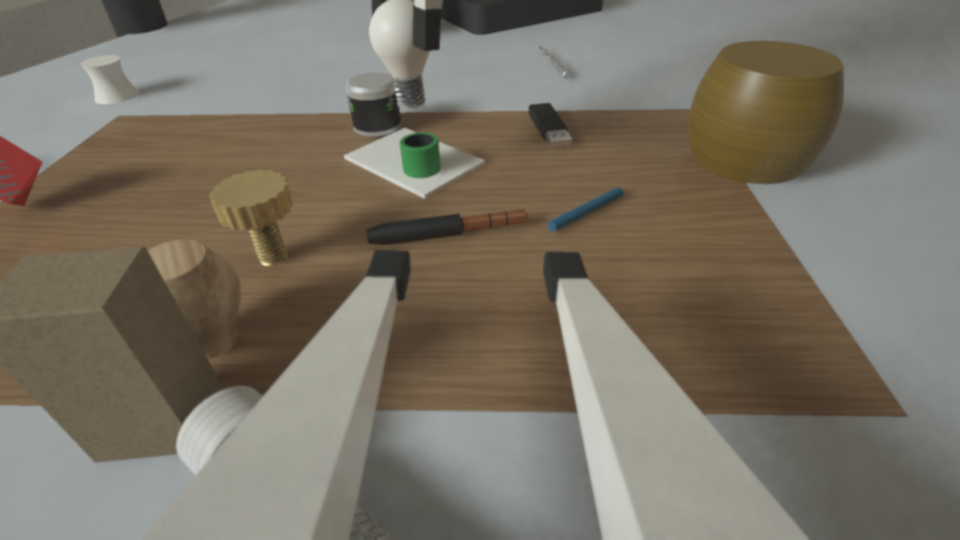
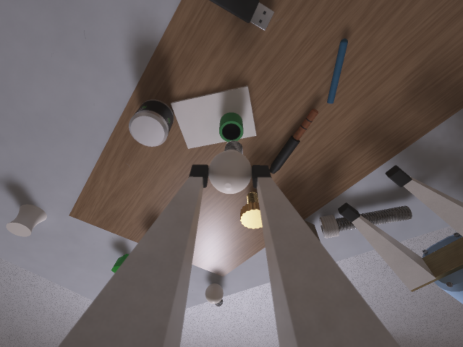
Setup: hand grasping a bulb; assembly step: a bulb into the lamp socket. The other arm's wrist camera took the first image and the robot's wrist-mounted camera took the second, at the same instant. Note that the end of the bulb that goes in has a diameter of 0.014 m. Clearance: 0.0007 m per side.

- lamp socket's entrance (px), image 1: (418,140)
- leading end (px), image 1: (411,103)
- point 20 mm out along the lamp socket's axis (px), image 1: (414,102)
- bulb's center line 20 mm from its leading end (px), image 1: (405,60)
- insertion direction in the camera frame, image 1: [0.03, 0.77, 0.64]
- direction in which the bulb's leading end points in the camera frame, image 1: [0.07, 0.82, 0.57]
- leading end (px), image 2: (234,148)
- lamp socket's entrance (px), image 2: (231,131)
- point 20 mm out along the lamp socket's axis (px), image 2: (231,144)
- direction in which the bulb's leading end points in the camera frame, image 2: [0.09, -0.60, 0.80]
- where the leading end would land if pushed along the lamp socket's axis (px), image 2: (233,134)
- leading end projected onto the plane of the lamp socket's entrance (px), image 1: (416,143)

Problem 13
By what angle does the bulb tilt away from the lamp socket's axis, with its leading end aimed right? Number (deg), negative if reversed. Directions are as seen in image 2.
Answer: 5

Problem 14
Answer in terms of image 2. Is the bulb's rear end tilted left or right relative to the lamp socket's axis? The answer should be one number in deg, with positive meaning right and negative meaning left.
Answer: -5

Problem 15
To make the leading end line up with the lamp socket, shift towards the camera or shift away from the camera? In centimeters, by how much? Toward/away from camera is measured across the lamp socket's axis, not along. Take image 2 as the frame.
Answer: 0.27 cm towards

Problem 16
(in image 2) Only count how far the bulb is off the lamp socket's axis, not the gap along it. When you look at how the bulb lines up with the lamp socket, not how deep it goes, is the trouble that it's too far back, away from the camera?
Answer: Yes

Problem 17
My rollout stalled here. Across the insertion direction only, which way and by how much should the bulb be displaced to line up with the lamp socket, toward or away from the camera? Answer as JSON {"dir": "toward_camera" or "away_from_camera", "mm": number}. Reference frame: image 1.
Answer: {"dir": "away_from_camera", "mm": 3.0}
